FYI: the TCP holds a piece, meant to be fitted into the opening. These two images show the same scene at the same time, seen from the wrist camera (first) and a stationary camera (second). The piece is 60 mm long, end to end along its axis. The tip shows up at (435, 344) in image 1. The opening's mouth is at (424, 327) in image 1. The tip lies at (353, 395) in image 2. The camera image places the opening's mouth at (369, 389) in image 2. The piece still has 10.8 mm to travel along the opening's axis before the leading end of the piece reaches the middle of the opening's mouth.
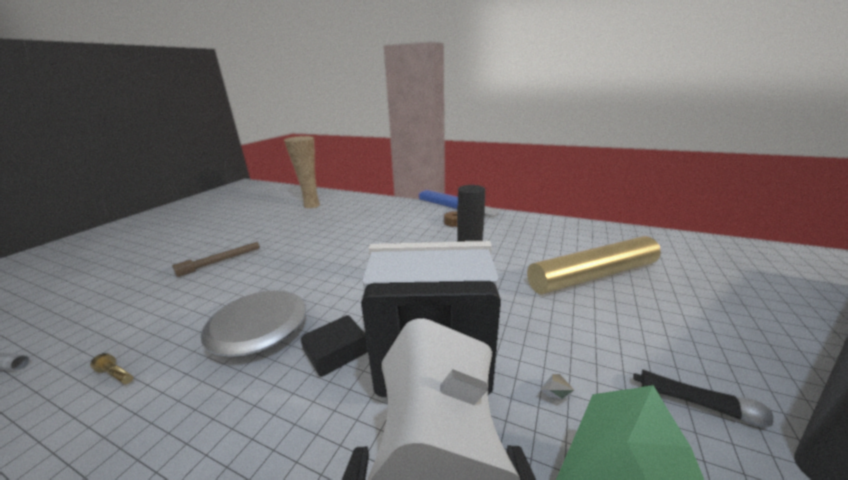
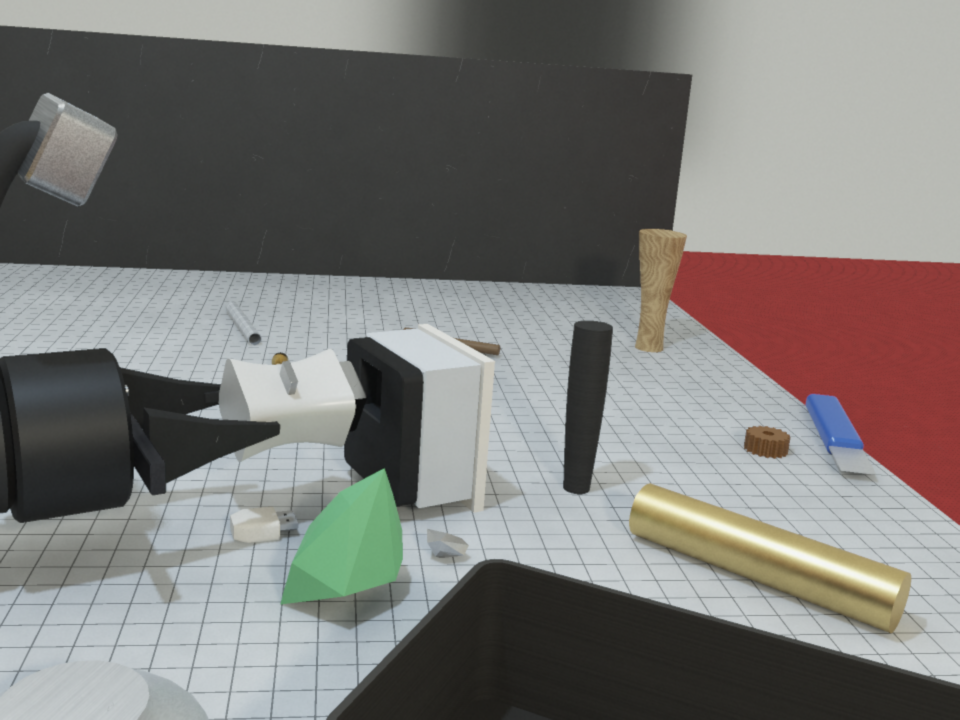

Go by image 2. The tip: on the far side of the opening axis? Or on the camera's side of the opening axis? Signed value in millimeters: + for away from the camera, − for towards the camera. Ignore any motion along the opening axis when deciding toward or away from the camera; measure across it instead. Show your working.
Image 2: tip at (353, 395), opening at (369, 389)
Image 1: tip at (435, 344), opening at (424, 327)
Let g be the gap along the axis, d the offset away from image 2's camera, and s the offset downward in image 2
s ≈ 2.1 mm
In image 2 it looks 8.0 mm out along the axis: 0.91 g + 0.4 d = 8.0
In image 1 it looks 5.0 mm across the axis (right is positive): -0.92 d + 0.4 s = 5.0
Solving: g = 10.8 mm, d = -4.5 mm
Answer: -4.5
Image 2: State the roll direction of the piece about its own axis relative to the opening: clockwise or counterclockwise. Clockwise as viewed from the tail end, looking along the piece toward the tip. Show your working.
Across its tip, its midline runs from (345, 378) to (361, 413)
Matched to the opening, that would run from (344, 388) to (363, 403)
So it's rolled about 29° clockwise
Answer: Clockwise
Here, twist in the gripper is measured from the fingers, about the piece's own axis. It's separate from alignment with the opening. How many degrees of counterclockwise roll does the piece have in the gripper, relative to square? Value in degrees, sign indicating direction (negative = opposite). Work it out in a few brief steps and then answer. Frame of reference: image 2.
Across its tip, its midline runs from (345, 378) to (361, 413)
Square in the fingers, that would run from (344, 388) to (363, 403)
So it's rolled about 29° clockwise
Answer: -29
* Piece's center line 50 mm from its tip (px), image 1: (438, 456)
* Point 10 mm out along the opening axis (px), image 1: (424, 342)
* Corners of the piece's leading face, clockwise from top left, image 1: (424, 316), (470, 336), (445, 368), (401, 351)
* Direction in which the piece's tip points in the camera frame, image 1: [0.01, -0.45, 0.89]
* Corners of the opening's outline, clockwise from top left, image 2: (360, 358), (381, 373), (379, 421), (358, 405)
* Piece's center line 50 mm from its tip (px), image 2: (254, 407)
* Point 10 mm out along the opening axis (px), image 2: (351, 391)
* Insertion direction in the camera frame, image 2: [0.86, -0.09, 0.50]
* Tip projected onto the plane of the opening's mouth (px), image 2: (373, 393)
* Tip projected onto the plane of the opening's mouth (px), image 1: (435, 327)
